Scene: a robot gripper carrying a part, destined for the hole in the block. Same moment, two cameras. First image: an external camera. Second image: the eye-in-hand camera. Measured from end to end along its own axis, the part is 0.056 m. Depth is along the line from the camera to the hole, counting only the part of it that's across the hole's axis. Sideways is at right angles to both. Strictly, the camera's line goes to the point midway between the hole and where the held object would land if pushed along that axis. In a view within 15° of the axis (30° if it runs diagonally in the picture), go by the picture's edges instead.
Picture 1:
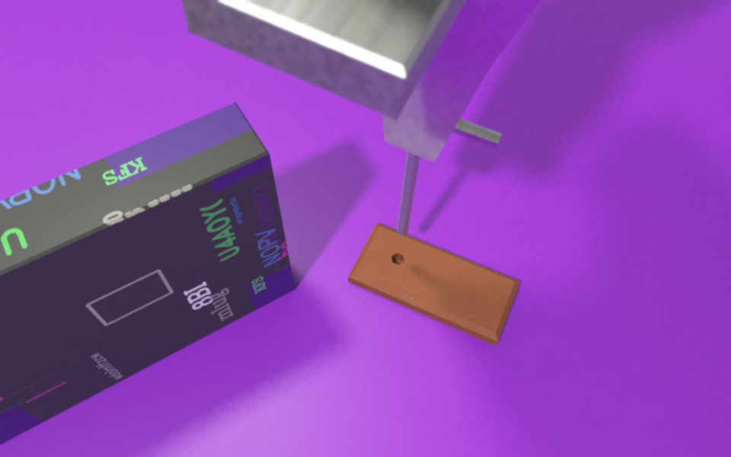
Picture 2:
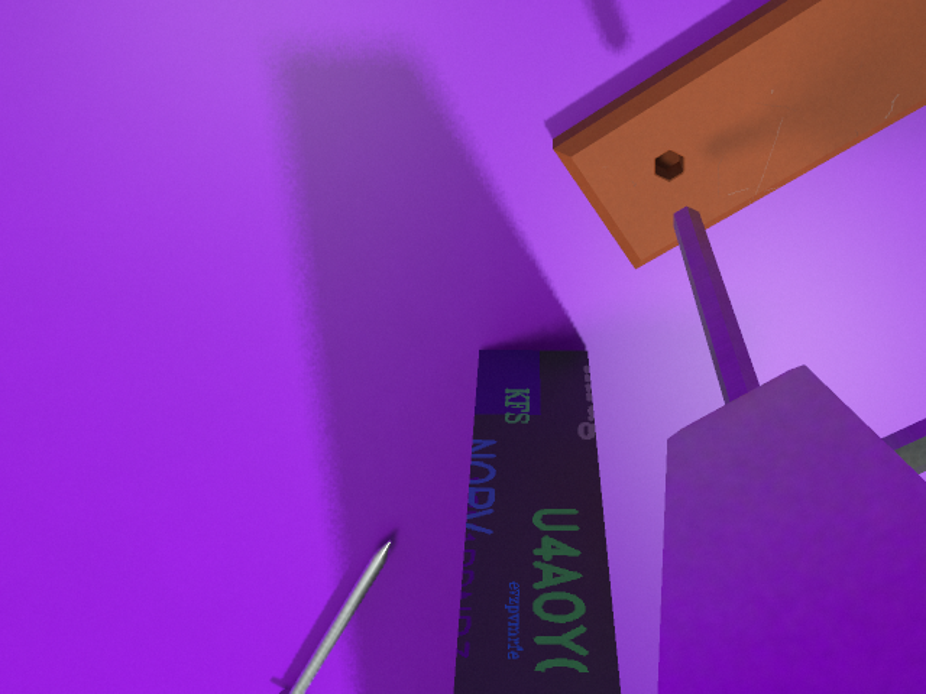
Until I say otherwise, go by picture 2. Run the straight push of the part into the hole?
Yes. It's lined up and straight, so push it straight in.
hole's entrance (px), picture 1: (398, 258)
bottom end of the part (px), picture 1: (402, 231)
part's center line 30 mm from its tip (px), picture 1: (410, 174)
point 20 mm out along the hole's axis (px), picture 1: (402, 228)
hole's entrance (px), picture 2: (669, 165)
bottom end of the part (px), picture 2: (686, 218)
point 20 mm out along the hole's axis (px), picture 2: (689, 227)
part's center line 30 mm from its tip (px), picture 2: (726, 345)
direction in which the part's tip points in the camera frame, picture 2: [0.05, -0.53, 0.85]
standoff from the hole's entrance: 17.8 mm
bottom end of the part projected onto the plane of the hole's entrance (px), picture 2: (668, 164)
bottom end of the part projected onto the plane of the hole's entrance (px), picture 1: (398, 258)
